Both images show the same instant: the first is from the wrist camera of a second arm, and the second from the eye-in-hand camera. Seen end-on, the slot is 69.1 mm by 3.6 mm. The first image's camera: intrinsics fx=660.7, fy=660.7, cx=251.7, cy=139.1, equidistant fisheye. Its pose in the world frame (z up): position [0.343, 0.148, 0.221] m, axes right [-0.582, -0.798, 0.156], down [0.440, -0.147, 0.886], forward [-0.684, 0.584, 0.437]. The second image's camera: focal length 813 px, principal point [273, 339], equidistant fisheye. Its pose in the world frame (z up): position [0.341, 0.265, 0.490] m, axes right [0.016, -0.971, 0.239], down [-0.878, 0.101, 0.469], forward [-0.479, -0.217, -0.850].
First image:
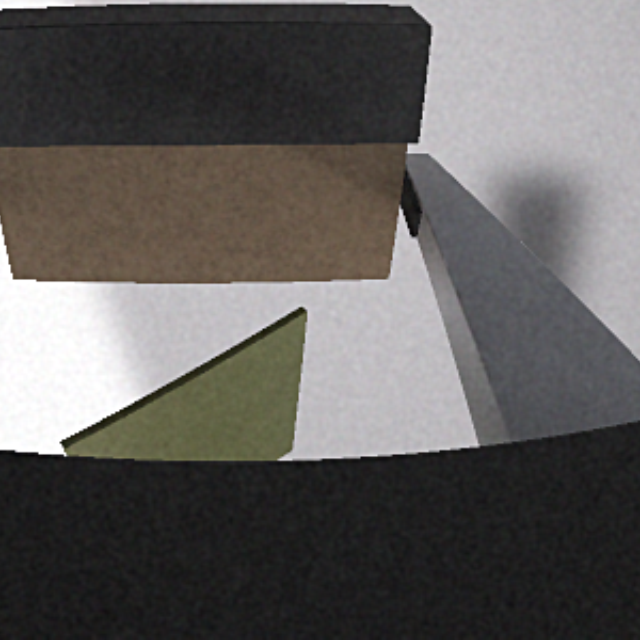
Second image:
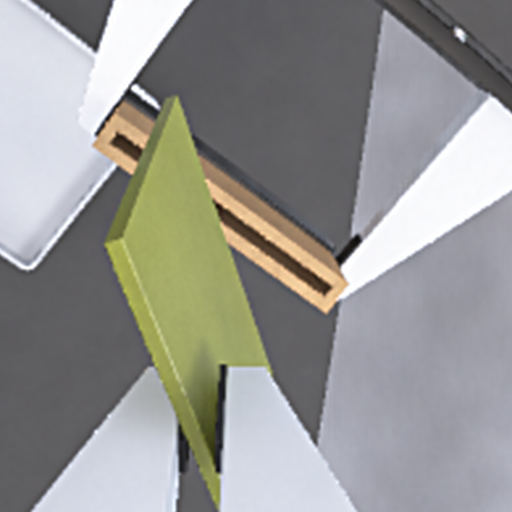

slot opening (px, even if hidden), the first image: [199, 268]
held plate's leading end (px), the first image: [191, 374]
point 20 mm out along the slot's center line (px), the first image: [202, 340]
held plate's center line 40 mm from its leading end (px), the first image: [200, 454]
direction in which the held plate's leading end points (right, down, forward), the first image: [0.01, -0.82, -0.57]
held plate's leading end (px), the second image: [222, 243]
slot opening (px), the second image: [224, 216]
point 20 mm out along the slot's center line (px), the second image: [229, 237]
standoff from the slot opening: 31 mm
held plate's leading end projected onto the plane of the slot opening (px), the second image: [215, 209]
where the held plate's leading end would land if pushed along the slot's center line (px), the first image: [184, 268]

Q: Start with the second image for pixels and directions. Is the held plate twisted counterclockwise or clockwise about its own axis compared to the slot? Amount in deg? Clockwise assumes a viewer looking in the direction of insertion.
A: clockwise, 35.2°

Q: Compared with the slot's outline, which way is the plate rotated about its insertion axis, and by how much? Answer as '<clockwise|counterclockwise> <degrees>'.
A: clockwise 35.2

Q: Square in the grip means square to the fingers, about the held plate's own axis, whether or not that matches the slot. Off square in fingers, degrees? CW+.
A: -16.8°

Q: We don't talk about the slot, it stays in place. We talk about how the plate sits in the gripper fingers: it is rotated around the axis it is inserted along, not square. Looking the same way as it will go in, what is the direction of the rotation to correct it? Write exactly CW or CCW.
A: CW

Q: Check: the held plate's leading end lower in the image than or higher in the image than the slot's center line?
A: higher

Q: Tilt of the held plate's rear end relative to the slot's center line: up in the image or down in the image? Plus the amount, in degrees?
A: down, 7.5°

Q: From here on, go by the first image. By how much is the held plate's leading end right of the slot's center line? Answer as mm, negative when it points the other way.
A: -3

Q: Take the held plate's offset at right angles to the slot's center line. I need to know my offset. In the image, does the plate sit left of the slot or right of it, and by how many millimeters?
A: Left of it, 3 mm
